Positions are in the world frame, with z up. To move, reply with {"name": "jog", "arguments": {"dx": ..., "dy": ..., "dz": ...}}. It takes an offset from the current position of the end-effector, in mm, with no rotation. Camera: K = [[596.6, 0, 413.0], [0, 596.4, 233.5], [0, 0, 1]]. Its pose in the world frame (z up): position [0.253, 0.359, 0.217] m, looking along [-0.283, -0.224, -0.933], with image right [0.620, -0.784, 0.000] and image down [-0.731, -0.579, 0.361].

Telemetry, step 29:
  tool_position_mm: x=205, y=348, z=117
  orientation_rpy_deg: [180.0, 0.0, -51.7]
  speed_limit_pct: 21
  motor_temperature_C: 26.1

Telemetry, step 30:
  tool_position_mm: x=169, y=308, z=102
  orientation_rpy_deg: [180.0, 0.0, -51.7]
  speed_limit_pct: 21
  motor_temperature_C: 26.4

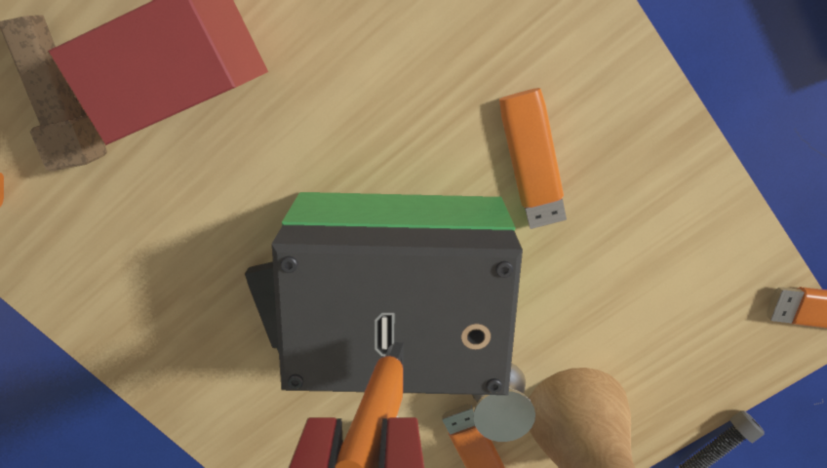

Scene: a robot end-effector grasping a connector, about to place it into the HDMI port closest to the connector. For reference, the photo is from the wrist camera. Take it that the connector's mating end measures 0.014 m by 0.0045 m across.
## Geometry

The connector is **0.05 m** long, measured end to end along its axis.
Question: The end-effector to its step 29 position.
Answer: {"name": "jog", "arguments": {"dx": 36, "dy": 40, "dz": 15}}
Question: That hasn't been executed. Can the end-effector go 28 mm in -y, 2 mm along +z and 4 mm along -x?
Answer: {"name": "jog", "arguments": {"dx": -4, "dy": -28, "dz": 2}}
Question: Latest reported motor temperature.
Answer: 26.4 C
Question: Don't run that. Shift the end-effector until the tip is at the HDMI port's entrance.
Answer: {"name": "jog", "arguments": {"dx": -1, "dy": 4, "dz": -13}}
